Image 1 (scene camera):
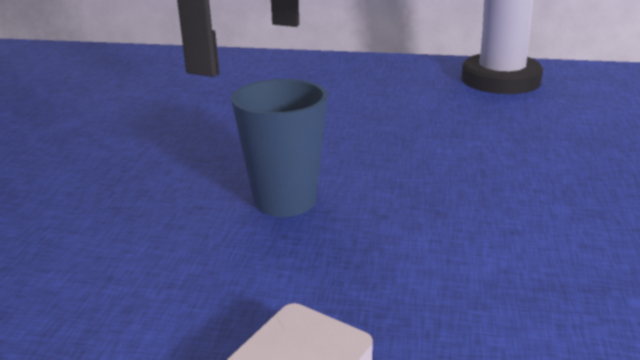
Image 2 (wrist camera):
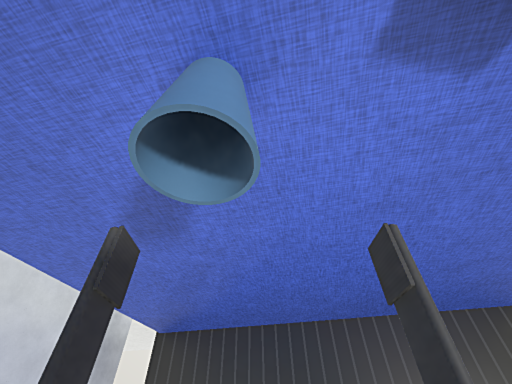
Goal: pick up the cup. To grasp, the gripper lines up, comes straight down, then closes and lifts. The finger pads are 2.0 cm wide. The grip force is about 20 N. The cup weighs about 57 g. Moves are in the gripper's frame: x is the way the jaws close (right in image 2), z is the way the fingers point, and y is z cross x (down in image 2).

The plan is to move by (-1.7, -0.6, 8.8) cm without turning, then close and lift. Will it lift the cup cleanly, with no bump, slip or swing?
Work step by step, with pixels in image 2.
Open fingertips: (147, 119) and (308, 118)
Their height above the table: 4.6 cm
Way in: clear.
The fingers overlap it by 4.3 cm from their tips.
Width at the pads: 6.7 cm
Once gripped, the pads press on it head-on.
Weight: about 57 g
Center of mass: (206, 119), 0.2 cm horizontally from the middle of where it's gripped
The pads can hold that.
Answer: Yes.
